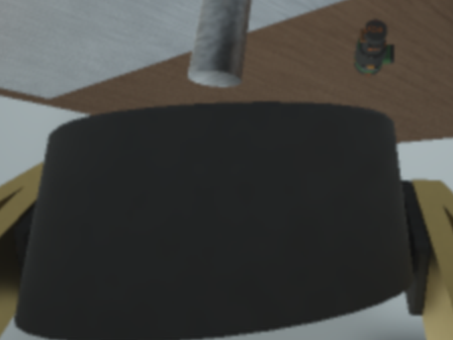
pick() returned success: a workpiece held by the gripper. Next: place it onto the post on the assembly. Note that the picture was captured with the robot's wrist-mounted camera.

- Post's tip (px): [214, 78]
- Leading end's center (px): [232, 130]
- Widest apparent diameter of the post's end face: 54 px
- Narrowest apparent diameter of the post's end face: 15 px
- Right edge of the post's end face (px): [241, 81]
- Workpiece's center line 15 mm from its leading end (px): [230, 236]
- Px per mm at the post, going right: 6.0
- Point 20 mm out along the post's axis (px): [193, 212]

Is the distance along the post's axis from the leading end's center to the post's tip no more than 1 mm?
No
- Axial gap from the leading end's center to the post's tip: 8 mm
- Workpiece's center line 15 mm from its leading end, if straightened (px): [219, 237]
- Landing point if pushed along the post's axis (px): [239, 81]

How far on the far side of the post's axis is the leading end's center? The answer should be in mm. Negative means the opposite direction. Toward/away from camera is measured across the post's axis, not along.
0

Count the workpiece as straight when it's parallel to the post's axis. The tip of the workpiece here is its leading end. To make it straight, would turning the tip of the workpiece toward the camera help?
No

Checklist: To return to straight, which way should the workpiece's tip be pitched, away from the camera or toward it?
The tip should be pitched 3° away from the camera.

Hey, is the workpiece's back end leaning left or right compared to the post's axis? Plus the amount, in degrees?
6° right

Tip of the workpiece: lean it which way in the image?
Right
